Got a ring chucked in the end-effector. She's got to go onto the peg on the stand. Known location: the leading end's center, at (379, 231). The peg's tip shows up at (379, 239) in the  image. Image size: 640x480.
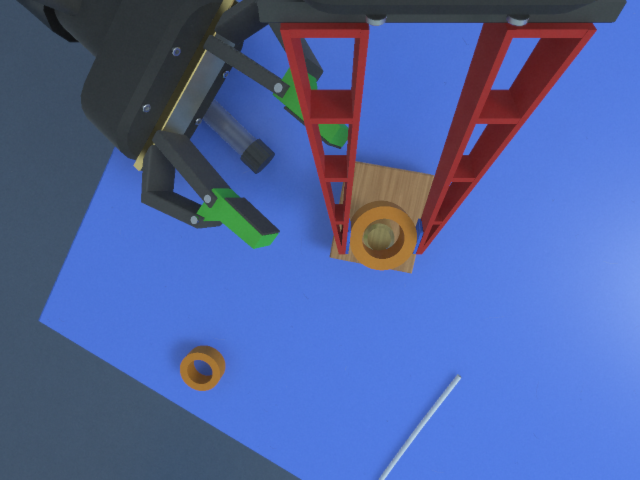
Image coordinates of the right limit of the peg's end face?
(390, 239)
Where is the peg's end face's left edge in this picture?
(367, 239)
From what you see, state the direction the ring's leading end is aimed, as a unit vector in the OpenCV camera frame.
[0.00, -0.31, 0.95]
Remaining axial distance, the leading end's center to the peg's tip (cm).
Hard to tell from nearly end-on: roughly 0.30 to 2.60 cm. A side view would settle it.
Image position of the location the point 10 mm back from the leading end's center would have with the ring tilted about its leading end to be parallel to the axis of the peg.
(380, 235)
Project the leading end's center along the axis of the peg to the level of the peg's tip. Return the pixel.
(379, 229)
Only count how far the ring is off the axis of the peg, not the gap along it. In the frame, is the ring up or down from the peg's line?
It's up from the line in the frame.
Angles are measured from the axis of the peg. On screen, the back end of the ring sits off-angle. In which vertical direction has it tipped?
Down
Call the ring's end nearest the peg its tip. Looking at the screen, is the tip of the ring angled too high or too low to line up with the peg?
Too high
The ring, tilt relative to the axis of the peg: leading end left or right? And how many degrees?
left, 7°
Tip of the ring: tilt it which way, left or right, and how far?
7° to the right
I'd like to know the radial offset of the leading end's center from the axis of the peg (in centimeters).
0.54 cm
